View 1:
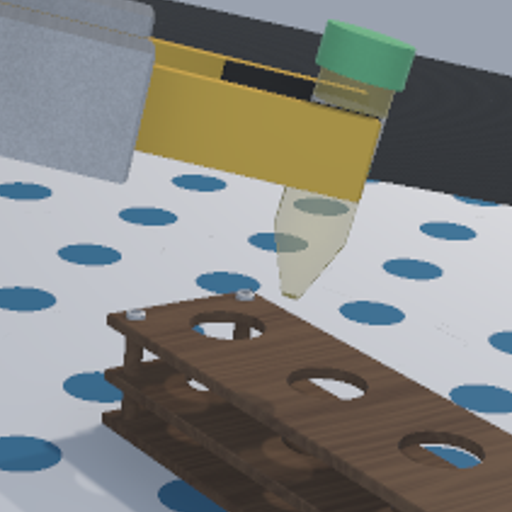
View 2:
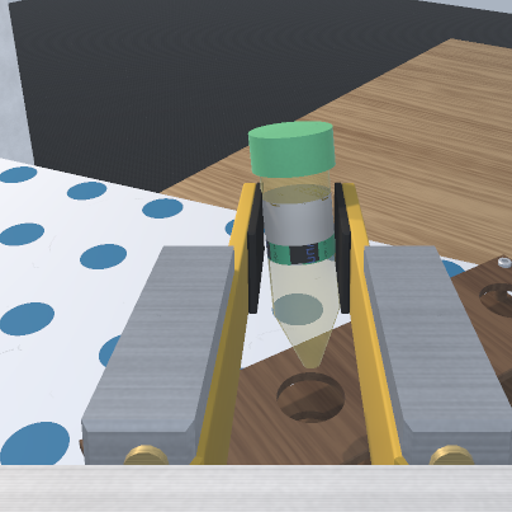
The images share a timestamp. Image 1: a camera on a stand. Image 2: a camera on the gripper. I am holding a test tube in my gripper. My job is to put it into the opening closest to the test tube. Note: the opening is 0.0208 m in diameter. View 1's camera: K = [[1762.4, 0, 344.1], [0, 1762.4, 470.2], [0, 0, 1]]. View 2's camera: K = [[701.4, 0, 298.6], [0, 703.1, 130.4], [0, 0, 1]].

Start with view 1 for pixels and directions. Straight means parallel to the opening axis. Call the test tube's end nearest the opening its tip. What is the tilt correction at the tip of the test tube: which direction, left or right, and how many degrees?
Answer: Right, 11.6°

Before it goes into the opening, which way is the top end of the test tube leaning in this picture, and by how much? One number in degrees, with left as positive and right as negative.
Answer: -11.6°

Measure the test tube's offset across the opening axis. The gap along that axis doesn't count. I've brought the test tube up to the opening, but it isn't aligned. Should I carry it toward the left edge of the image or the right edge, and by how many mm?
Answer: The right edge, 12 mm

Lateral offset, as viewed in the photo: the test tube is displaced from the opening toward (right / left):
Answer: Left

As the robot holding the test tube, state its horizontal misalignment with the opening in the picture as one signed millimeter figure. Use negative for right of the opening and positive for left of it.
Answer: +12 mm

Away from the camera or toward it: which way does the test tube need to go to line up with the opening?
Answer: away

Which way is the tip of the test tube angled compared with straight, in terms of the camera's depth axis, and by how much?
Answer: Toward the camera, 6.6°
